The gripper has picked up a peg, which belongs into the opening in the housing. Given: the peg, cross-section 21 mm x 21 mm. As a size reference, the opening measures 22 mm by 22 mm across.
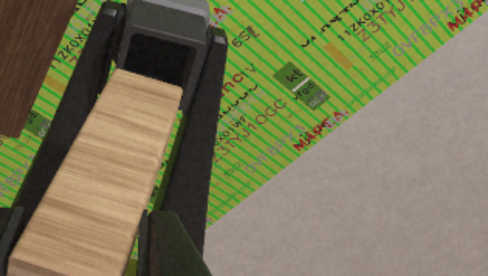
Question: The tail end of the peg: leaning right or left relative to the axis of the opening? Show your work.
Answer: Tip at (141, 107)
50 mm back along its center line: (97, 210)
If it were straight, that would be at (126, 218)
The difference has a component of 30.2 px left
At about 4.3 px/mm, that's 30.2 / 4.3 = 7.0 mm
Its tail end leans asin(7.0 / 50) = 8° that way, so its tip points right
So: Left
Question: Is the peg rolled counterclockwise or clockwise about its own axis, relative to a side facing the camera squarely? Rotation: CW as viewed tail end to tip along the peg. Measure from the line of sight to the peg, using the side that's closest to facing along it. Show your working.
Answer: Across its tip, its midline runs from (107, 97) to (175, 117)
Square to the camera, that would run from (108, 93) to (174, 121)
So it's rolled about 8° counterclockwise
So: Counterclockwise
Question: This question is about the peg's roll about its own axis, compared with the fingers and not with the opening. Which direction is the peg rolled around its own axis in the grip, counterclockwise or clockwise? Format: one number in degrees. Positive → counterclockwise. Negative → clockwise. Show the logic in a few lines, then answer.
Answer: Across its tip, its midline runs from (107, 97) to (175, 117)
Square in the fingers, that would run from (107, 103) to (176, 111)
So it's rolled about 11° clockwise
So: -11
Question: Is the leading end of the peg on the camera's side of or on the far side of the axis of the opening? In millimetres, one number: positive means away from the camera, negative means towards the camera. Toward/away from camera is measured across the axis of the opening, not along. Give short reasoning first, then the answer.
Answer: Tip at (141, 107), opening at (157, 69)
Gap along the axis ≈ 26.6 mm
Pushed straight in, it lands at (147, 66)
Its miss has a component of 1.8 px towards the camera
Scale that way ≈ 2.68 px/mm
Offset = 1.8 / 2.68 = 0.7 mm
So: -0.7
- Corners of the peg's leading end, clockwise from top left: (114, 66), (184, 87), (167, 146), (101, 126)
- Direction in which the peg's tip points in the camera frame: [0.20, -0.46, 0.86]
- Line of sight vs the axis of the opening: 28°
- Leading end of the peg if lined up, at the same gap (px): (152, 110)
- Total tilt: 8°
